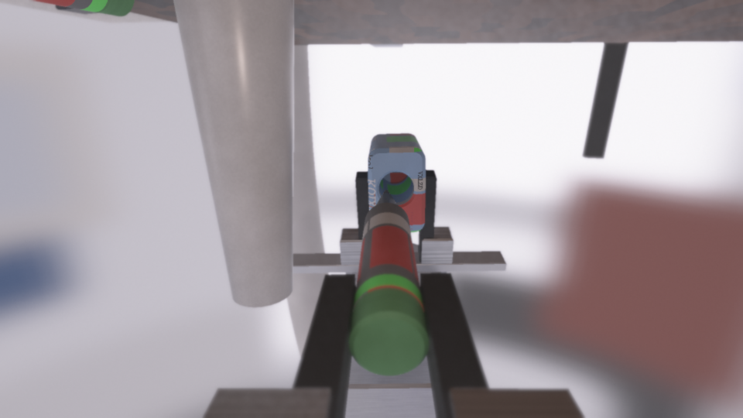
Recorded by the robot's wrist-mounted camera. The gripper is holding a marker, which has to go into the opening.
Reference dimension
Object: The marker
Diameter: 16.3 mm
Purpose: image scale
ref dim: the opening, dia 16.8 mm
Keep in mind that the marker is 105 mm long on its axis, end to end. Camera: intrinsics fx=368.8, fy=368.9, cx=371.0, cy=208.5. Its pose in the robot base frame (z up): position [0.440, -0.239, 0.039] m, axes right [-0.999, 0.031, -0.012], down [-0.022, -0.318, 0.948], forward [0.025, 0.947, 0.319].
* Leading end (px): (386, 191)
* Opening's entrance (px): (396, 189)
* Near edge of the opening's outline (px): (395, 172)
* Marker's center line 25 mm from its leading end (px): (386, 210)
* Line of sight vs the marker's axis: 18 degrees
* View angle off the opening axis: 17 degrees
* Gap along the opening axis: 2.4 mm
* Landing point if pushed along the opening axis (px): (386, 189)
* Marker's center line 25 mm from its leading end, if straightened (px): (386, 210)

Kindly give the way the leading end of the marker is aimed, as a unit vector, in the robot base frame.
[0.00, 1.00, -0.03]

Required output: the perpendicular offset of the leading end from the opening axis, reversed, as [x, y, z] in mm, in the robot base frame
[-4.8, 0.0, -0.2]

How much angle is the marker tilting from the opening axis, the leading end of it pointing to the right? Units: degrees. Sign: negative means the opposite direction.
0

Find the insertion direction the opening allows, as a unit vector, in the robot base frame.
[0.00, 1.00, -0.03]
